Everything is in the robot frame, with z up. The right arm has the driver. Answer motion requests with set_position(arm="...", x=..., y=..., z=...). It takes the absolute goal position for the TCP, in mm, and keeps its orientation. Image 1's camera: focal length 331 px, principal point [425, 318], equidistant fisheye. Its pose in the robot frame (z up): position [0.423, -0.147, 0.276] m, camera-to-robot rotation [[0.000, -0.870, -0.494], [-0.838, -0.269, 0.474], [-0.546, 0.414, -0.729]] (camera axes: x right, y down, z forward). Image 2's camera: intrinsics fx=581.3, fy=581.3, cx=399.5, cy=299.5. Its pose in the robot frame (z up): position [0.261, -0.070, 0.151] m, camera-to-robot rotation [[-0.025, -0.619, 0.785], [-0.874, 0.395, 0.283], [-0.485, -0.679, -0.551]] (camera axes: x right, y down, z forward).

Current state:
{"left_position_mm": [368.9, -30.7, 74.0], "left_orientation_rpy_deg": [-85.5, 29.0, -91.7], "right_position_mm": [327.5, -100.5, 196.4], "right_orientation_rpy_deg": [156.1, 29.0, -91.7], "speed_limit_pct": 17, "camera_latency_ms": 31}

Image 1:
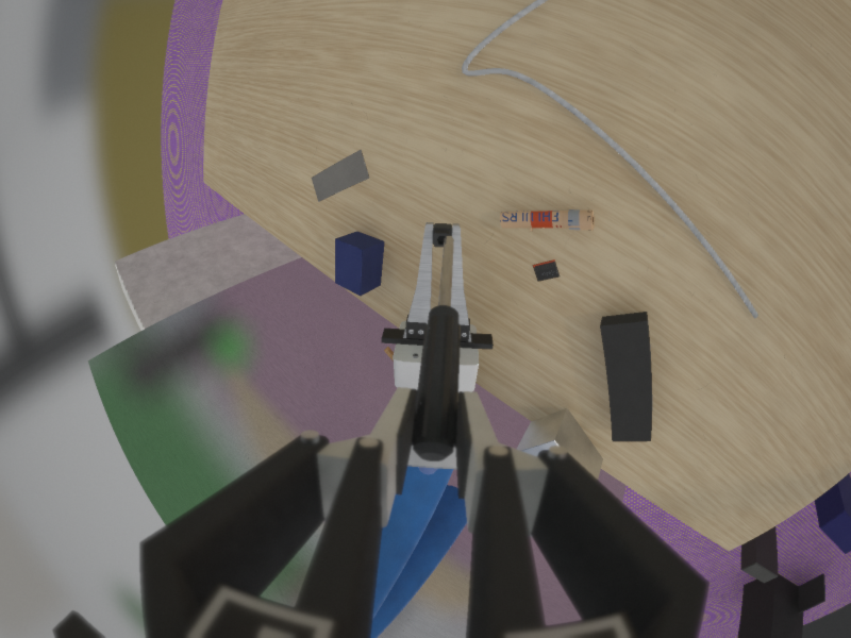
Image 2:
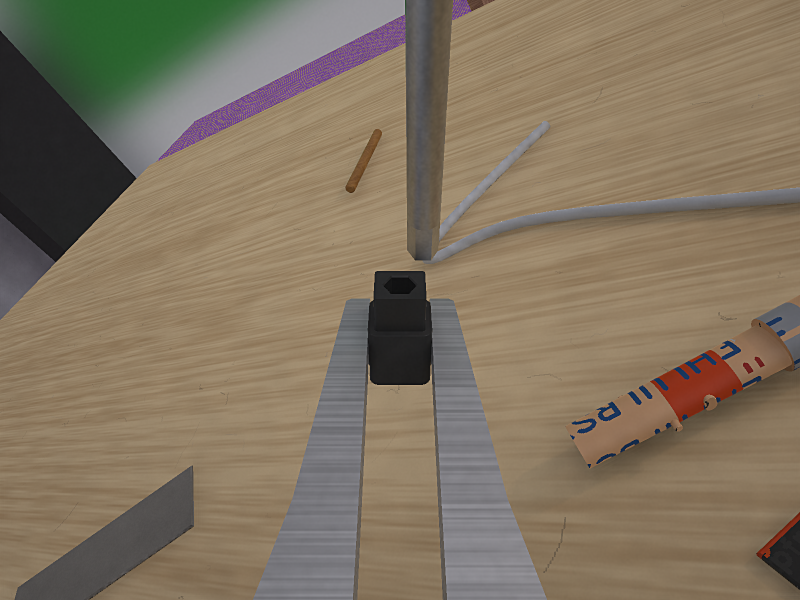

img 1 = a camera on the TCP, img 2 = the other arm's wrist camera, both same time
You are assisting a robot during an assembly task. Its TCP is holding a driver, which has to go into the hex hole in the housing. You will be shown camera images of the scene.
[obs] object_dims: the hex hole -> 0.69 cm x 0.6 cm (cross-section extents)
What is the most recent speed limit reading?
17%
